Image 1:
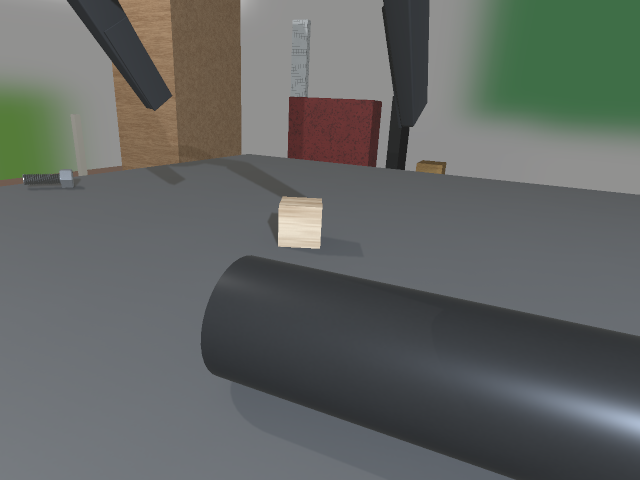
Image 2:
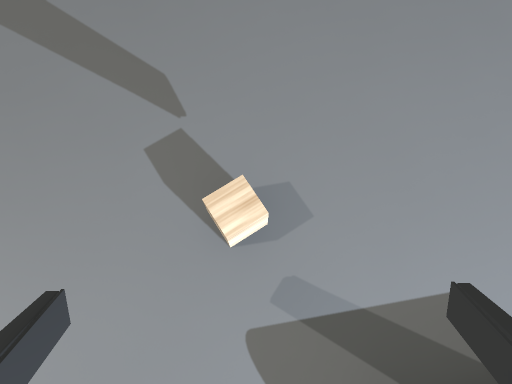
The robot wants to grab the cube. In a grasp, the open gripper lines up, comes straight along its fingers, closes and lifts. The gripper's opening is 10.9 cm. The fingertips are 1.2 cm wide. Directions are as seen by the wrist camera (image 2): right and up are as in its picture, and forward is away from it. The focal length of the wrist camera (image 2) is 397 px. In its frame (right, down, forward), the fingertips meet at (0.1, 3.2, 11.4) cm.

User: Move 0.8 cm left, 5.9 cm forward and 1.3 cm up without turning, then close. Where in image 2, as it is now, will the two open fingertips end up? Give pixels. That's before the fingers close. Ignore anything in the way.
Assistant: (113, 237) and (363, 232)

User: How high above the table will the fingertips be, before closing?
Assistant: 1.0 cm

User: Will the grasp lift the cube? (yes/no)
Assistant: no
